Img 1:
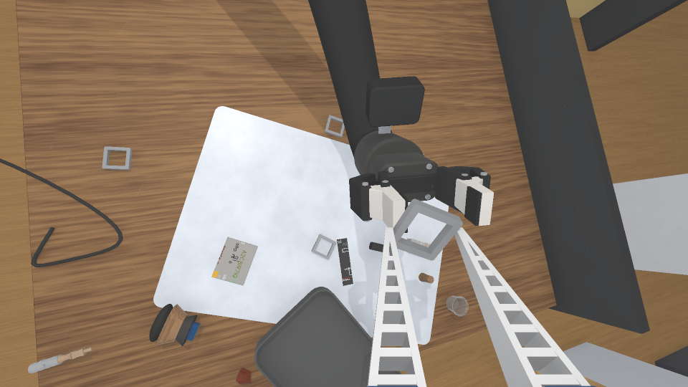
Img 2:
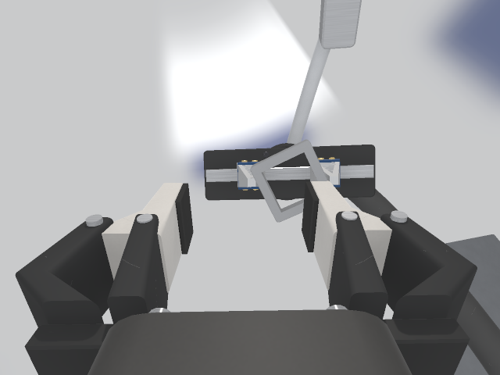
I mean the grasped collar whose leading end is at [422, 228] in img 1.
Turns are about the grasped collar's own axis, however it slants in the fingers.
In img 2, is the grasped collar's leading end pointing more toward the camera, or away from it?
toward
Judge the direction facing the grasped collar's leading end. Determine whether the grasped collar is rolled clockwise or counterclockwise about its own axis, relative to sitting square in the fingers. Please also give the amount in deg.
24 degrees counterclockwise
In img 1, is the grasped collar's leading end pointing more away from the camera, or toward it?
away
